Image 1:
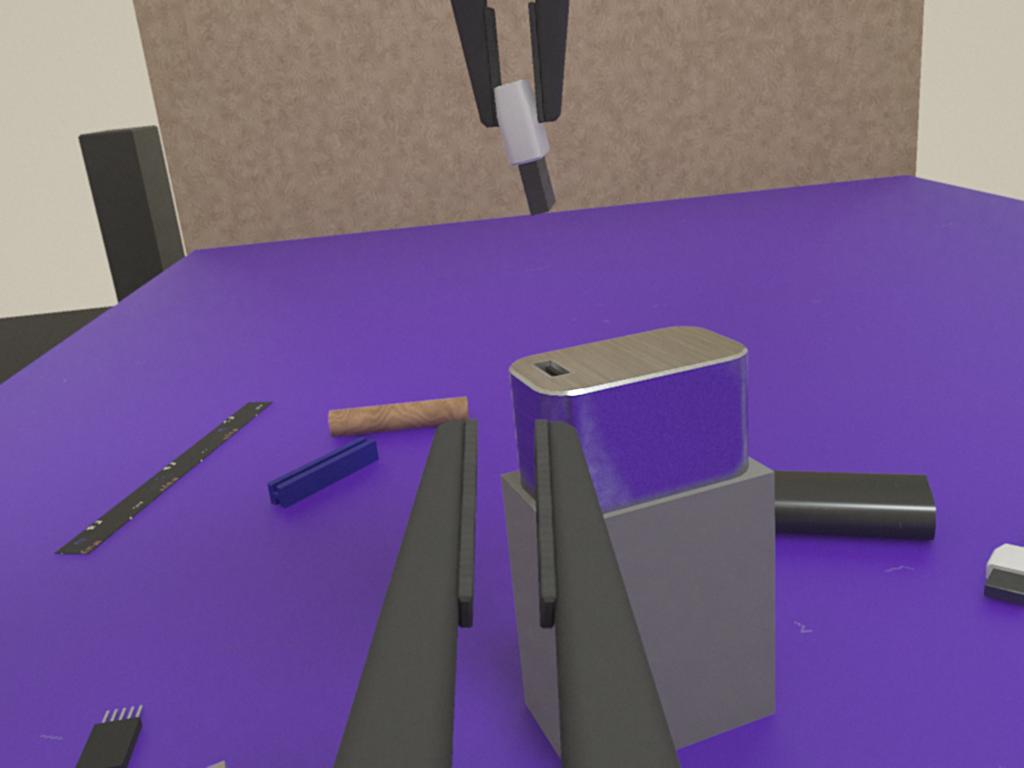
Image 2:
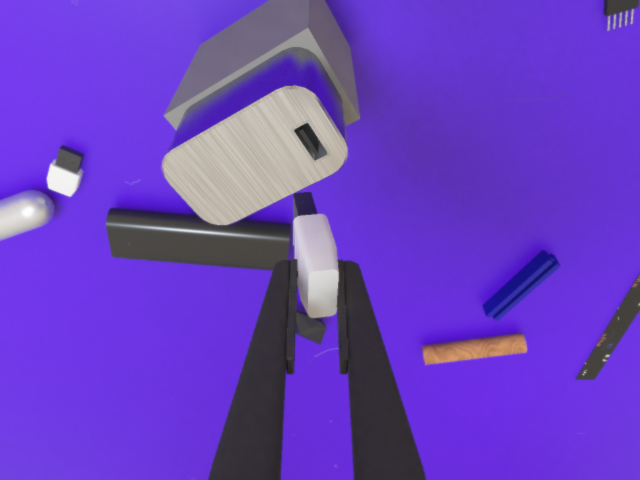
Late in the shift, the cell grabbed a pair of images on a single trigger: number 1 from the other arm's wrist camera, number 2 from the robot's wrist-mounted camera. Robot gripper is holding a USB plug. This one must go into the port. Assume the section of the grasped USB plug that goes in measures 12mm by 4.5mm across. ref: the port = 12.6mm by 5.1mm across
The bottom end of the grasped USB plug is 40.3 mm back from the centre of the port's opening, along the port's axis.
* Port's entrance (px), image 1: (551, 368)
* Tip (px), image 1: (543, 209)
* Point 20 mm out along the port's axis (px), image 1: (545, 290)
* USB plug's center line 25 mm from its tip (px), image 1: (516, 101)
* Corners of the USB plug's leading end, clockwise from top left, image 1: (538, 206), (556, 202), (549, 211), (530, 216)
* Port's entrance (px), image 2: (311, 142)
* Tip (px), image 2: (302, 212)
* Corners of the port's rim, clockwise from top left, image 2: (293, 129), (307, 122), (328, 153), (314, 161)
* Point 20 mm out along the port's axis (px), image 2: (310, 177)
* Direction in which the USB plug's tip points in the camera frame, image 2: [-0.17, -0.61, 0.77]
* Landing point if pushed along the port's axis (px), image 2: (305, 133)
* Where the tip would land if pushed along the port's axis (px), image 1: (557, 371)

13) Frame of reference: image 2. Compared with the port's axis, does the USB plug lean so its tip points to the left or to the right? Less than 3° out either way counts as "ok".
Left

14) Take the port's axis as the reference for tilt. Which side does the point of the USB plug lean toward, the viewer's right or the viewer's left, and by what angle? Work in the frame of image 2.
The viewer's left, 10°

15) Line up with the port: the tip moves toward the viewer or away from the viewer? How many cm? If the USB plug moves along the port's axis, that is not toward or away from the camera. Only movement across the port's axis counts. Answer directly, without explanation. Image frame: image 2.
Away, 0.28 cm

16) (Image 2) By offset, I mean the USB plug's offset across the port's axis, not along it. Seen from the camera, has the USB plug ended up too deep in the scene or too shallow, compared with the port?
Too shallow

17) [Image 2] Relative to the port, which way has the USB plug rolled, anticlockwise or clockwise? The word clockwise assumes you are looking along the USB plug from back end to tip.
Clockwise

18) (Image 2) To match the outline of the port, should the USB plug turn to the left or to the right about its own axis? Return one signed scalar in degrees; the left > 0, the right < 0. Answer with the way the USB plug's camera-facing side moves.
31

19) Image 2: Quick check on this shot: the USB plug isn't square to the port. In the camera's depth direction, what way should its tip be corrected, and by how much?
Toward the camera, 2°

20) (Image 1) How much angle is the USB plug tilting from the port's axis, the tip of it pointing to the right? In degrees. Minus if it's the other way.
10
